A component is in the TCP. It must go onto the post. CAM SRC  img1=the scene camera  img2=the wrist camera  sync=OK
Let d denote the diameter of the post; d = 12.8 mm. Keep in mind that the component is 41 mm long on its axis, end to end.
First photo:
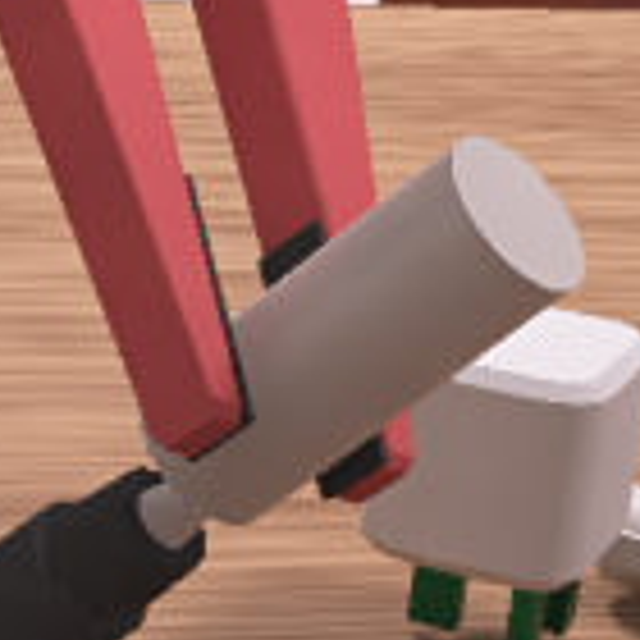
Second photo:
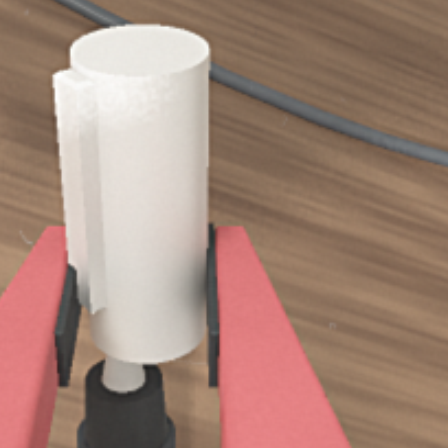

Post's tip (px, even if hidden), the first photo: [209, 487]
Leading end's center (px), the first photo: [201, 452]
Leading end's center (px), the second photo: [147, 328]
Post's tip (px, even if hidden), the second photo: [122, 342]
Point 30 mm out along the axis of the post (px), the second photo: [114, 150]
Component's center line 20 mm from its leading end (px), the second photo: [144, 205]
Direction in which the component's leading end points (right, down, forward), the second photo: [0.00, 0.83, 0.56]
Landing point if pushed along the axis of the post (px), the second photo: [148, 346]
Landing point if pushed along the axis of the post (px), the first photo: [178, 468]

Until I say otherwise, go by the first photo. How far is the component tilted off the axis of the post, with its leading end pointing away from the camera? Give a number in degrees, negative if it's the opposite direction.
-1.3

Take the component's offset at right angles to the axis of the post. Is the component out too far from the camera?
No

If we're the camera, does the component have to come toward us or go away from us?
away from us
